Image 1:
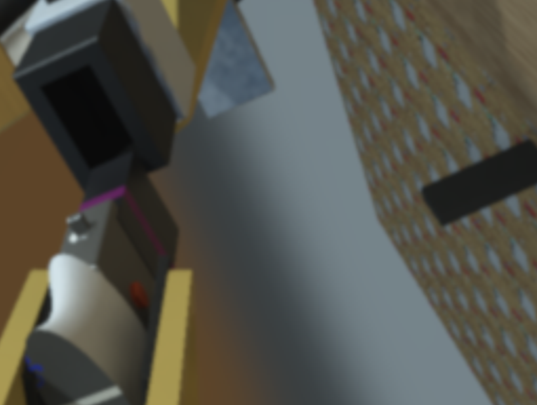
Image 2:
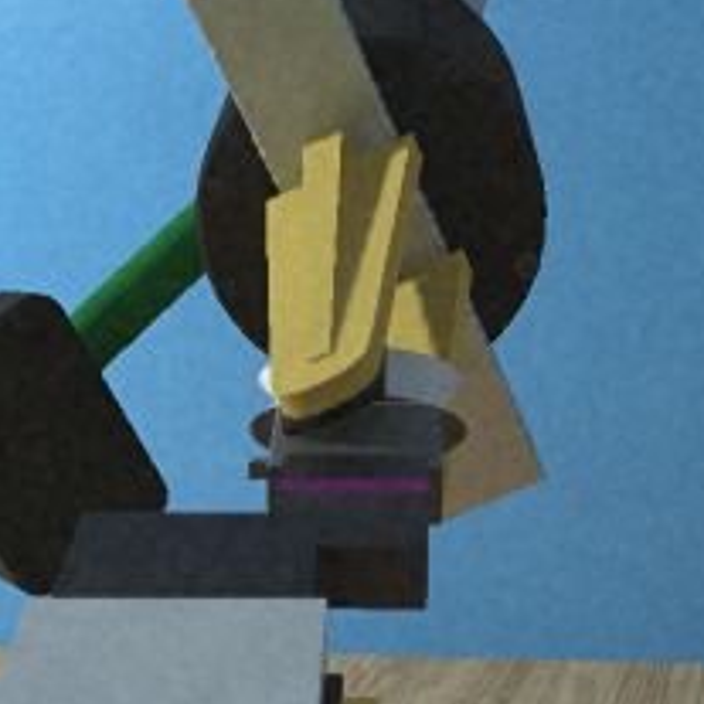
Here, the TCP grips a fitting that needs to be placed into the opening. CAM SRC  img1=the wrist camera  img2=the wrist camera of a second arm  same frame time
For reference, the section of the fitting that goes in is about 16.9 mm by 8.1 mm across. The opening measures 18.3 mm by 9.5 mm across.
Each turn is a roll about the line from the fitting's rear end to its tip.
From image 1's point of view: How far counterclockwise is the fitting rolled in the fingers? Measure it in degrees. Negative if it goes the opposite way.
25.1
